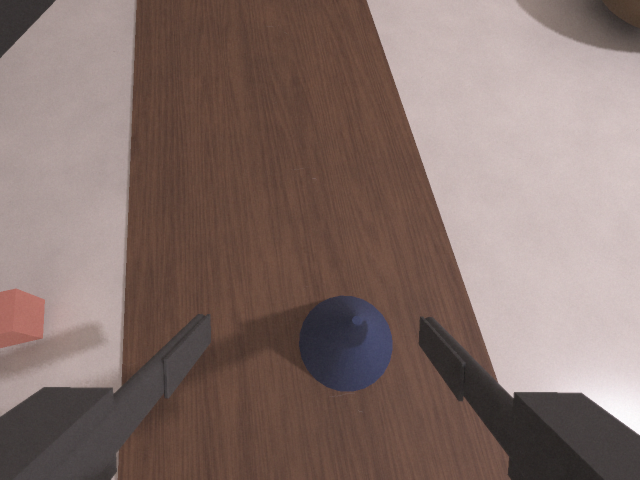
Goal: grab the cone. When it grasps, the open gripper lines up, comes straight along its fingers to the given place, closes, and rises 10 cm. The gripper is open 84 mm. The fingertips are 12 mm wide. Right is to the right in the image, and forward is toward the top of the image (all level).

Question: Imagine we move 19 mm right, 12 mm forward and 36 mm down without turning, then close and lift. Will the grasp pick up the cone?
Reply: Yes

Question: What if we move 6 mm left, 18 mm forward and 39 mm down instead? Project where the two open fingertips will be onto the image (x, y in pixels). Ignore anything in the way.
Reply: [222, 307] and [384, 309]

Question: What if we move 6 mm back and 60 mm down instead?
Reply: [238, 359] and [391, 360]

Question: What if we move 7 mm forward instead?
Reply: [212, 311] and [417, 313]

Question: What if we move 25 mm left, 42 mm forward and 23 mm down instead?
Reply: [181, 251] and [348, 253]

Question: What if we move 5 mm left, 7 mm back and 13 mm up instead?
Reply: [184, 340] and [416, 343]

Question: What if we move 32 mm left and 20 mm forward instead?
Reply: [139, 279] and [337, 281]

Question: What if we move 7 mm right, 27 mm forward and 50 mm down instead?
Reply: [251, 295] and [402, 297]

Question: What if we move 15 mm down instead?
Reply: [219, 334] and [410, 336]
